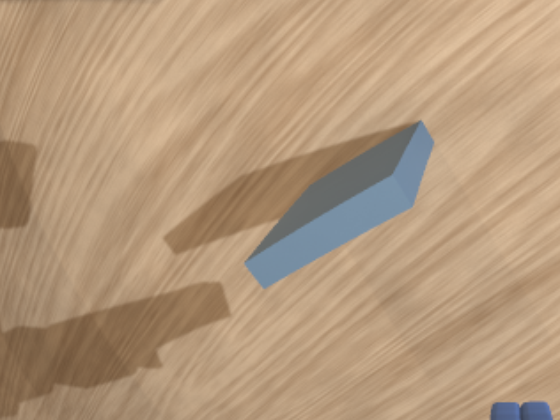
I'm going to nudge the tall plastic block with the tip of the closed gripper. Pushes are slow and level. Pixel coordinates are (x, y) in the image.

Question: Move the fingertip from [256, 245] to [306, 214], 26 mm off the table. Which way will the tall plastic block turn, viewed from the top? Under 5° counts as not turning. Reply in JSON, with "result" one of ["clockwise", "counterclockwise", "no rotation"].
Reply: {"result": "no rotation"}

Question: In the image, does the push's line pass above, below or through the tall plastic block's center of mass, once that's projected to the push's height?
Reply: Through it

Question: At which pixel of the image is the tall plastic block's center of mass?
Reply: [349, 193]

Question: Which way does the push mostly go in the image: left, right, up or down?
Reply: right
